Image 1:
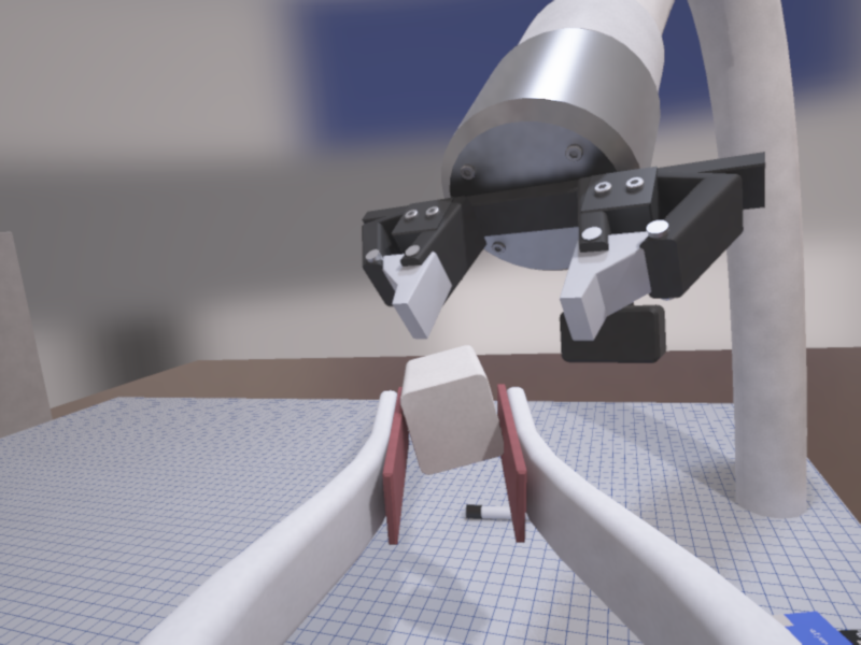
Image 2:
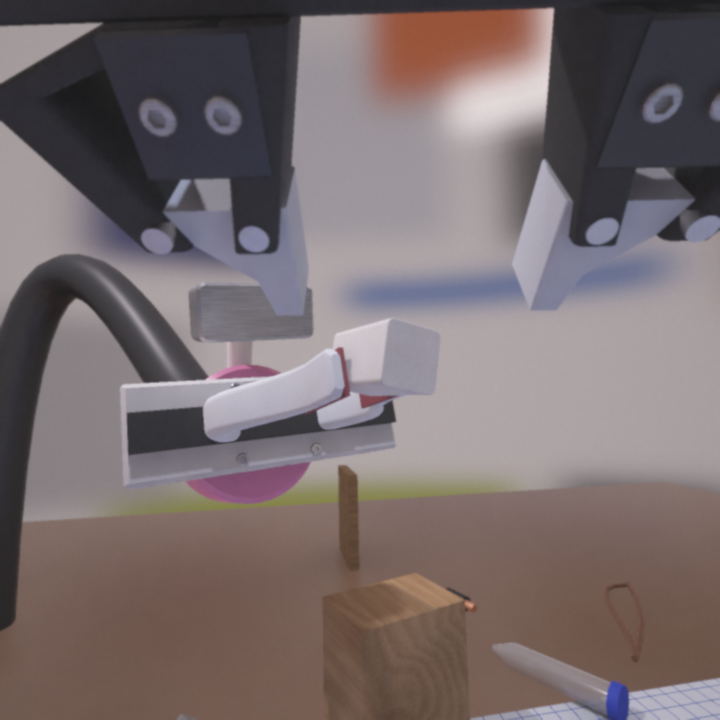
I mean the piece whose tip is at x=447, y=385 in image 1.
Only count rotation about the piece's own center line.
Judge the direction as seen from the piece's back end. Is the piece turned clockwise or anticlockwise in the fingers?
anticlockwise
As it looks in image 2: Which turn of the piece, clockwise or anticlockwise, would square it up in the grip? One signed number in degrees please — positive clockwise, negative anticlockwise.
-13
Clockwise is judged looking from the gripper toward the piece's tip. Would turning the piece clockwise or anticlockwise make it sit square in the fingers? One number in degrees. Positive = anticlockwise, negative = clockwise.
-13
